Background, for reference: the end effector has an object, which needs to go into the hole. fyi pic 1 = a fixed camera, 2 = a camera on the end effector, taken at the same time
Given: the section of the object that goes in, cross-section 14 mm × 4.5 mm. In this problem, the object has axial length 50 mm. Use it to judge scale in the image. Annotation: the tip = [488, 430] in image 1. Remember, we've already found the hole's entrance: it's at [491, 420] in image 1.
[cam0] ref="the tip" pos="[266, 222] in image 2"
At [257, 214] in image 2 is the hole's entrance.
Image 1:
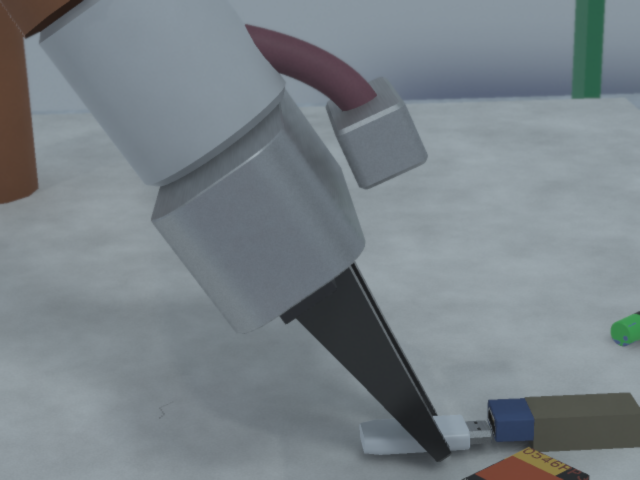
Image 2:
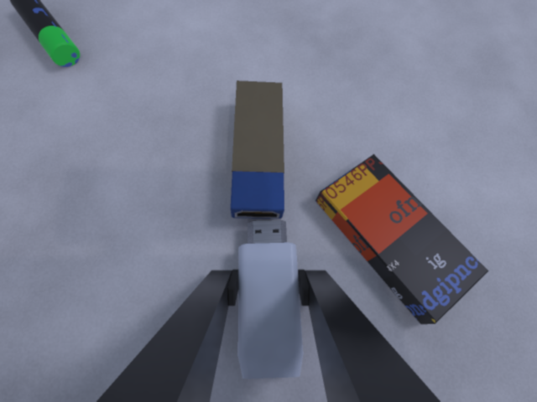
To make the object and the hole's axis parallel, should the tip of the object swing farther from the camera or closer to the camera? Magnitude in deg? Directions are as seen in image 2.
0 deg

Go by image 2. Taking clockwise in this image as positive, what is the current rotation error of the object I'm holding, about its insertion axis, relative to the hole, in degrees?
-4°

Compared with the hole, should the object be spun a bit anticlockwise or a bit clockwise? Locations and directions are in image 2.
clockwise

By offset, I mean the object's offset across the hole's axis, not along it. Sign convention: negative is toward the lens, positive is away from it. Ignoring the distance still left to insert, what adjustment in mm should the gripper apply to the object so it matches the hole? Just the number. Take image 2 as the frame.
-2.5

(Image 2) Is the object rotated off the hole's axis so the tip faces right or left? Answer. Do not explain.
left

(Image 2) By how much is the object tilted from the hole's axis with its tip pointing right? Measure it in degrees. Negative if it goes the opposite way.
-2

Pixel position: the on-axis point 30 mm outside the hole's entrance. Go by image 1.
[416, 424]

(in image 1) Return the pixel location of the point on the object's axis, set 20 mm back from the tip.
[437, 433]

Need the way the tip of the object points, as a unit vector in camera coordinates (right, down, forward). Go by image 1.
[1.00, -0.05, 0.07]

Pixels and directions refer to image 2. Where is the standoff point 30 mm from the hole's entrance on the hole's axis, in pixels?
[255, 301]

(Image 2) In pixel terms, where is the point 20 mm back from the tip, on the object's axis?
[268, 277]

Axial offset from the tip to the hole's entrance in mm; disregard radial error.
2.0 mm

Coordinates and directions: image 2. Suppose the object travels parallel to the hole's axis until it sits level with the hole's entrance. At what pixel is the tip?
[266, 216]

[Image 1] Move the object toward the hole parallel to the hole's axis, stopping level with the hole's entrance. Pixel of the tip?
[493, 430]

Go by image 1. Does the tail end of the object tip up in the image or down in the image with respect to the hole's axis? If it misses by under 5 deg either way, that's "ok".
ok

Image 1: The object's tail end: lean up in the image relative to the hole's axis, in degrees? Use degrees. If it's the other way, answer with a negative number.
-1

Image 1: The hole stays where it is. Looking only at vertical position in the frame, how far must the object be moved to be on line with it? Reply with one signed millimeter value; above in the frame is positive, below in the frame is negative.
+3.8 mm

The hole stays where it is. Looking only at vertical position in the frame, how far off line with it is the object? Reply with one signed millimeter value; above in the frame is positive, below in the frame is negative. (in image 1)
-3.8 mm
